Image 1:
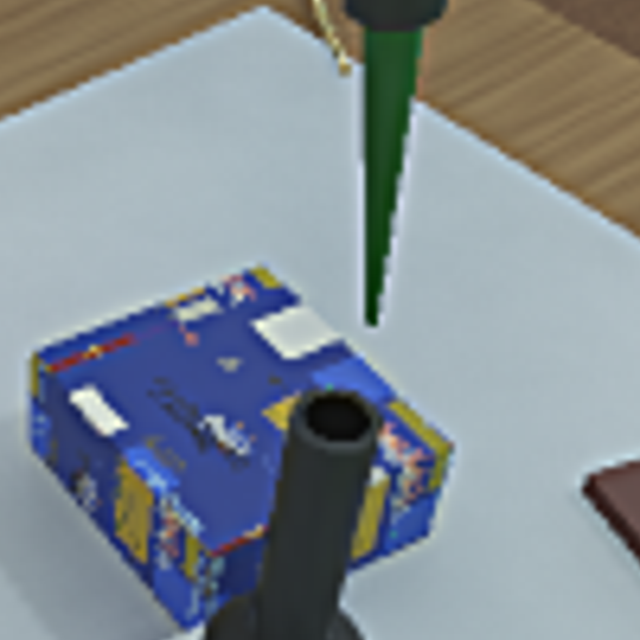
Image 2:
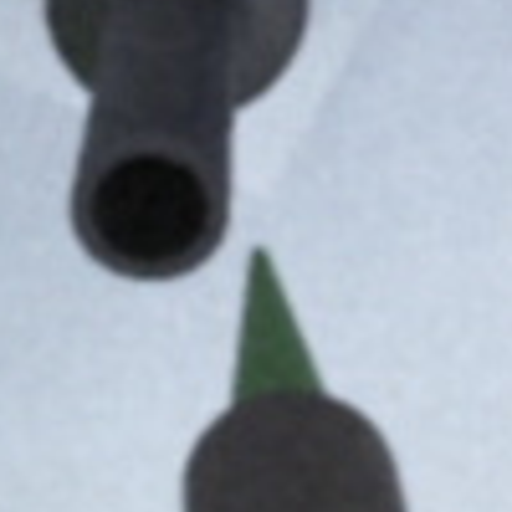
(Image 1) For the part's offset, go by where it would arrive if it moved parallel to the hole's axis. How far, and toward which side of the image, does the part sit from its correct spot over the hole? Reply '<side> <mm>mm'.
right 2.1mm
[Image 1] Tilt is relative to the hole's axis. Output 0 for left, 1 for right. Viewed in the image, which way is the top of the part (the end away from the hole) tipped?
0
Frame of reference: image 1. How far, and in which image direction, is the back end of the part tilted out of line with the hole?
7.2° to the left
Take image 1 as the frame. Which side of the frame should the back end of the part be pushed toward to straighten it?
Right
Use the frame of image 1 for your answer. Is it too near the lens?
No
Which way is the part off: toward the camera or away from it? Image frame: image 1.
Away from the camera, 9.9 mm.
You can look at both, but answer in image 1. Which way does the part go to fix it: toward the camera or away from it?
Toward the camera, 9.9 mm.
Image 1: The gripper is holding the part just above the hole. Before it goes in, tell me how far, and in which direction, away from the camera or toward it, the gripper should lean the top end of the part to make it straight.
4.7 degrees, toward the camera
